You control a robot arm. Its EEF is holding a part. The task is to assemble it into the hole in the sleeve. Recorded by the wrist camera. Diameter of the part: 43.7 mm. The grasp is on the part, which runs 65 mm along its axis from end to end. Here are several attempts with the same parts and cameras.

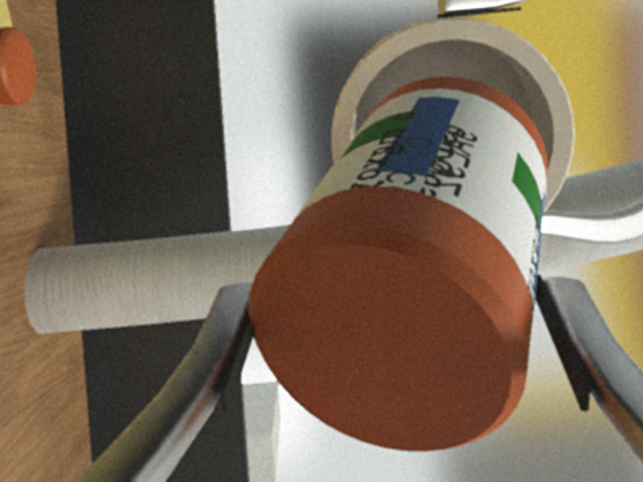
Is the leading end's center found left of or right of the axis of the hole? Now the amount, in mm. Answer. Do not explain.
left, 1 mm
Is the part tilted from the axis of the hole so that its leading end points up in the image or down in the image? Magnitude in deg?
up, 14.2°
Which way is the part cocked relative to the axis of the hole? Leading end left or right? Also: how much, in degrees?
right, 14.4°
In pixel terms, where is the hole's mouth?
[450, 141]

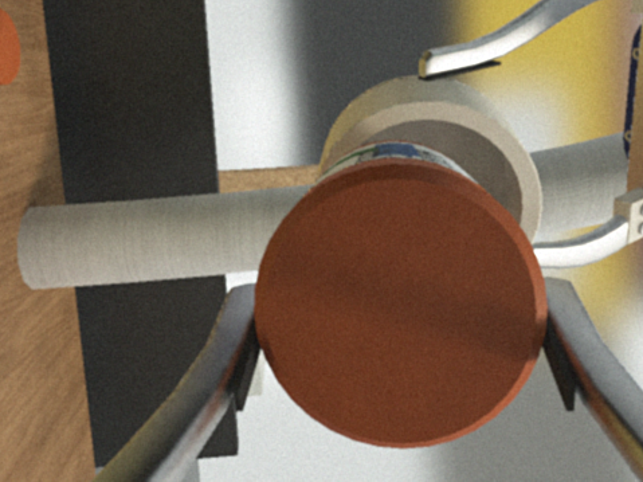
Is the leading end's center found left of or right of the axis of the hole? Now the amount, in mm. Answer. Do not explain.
left, 8 mm
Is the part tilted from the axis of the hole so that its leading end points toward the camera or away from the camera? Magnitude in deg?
away, 14.8°
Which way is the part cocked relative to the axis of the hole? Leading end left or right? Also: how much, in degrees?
left, 1.1°
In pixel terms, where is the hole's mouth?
[425, 211]

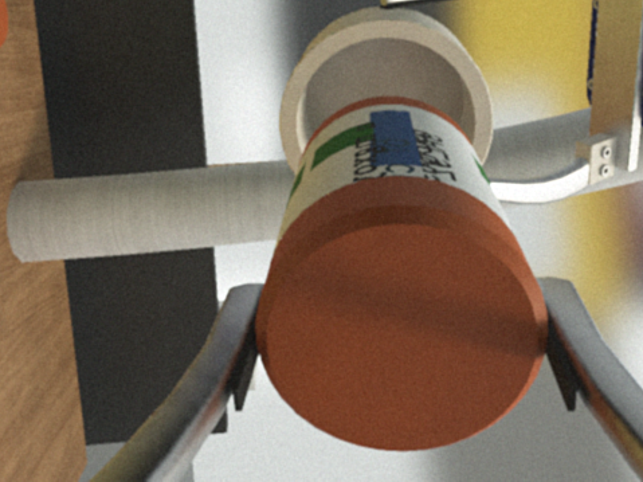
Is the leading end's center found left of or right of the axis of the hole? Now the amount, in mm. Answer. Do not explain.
0 mm
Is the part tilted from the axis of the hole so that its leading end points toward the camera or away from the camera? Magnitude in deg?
0.0°
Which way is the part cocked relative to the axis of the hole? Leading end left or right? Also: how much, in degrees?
left, 0.7°
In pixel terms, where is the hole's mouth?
[385, 127]

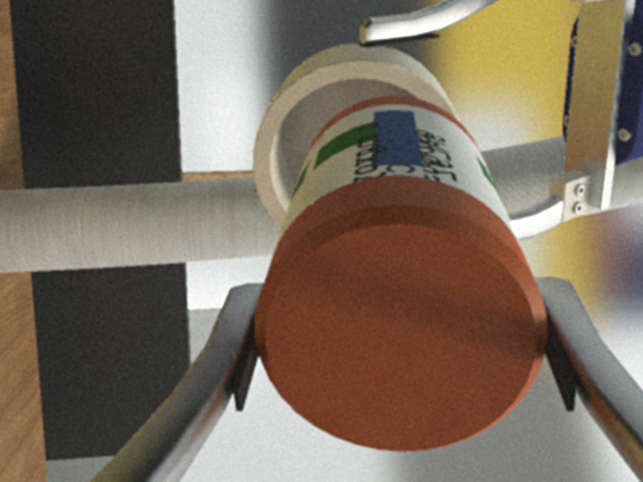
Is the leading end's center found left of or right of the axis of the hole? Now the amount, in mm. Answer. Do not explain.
right, 8 mm
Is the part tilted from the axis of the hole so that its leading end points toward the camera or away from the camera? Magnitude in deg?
toward, 0.8°
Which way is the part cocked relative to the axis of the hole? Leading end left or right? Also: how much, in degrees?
right, 1.9°
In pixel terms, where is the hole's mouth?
[360, 167]

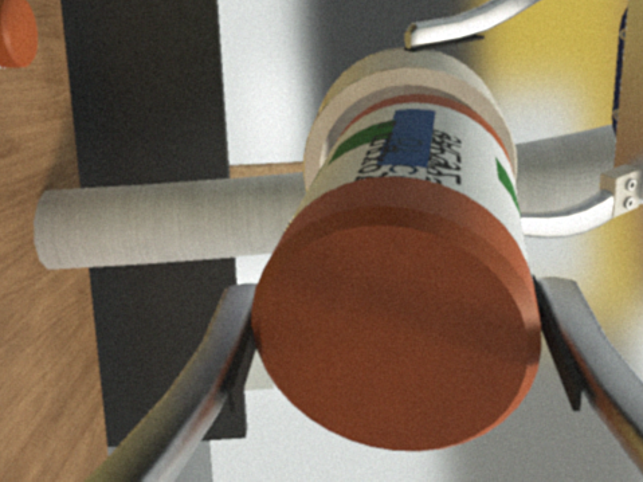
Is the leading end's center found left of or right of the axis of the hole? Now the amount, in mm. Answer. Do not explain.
right, 3 mm
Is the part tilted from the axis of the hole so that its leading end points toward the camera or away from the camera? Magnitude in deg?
toward, 0.2°
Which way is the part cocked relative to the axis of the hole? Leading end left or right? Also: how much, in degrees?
right, 5.4°
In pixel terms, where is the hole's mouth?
[408, 171]

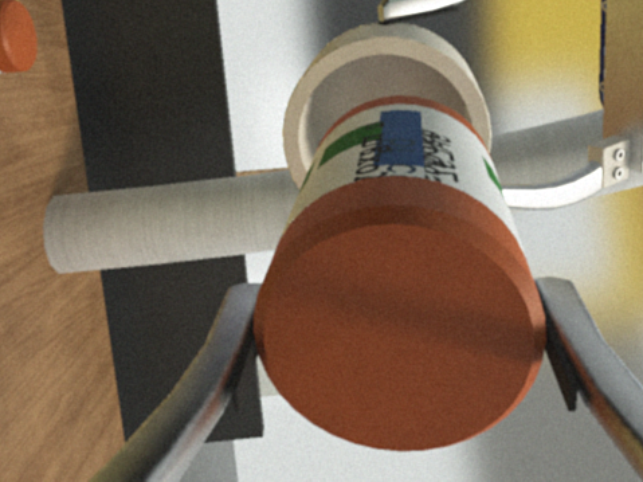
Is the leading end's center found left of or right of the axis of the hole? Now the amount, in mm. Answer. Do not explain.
right, 5 mm
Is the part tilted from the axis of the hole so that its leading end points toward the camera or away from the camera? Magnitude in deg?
toward, 0.2°
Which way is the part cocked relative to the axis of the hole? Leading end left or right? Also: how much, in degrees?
right, 0.4°
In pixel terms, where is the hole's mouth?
[384, 141]

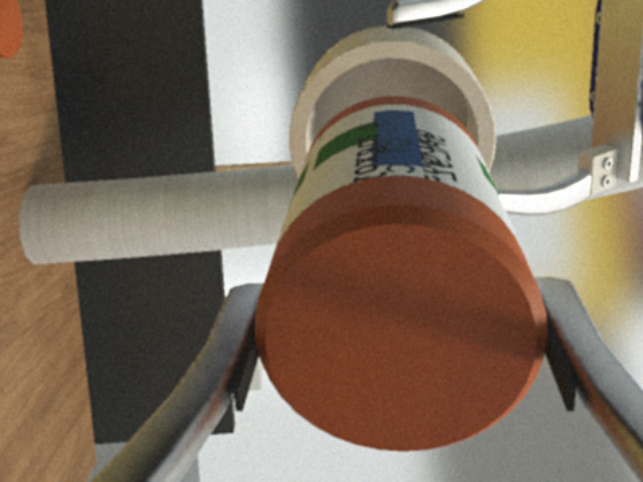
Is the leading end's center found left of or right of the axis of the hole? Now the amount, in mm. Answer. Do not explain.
0 mm
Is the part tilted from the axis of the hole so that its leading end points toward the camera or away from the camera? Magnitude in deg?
0.0°
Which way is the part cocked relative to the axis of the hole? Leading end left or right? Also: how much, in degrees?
0.0°
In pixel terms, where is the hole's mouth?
[391, 143]
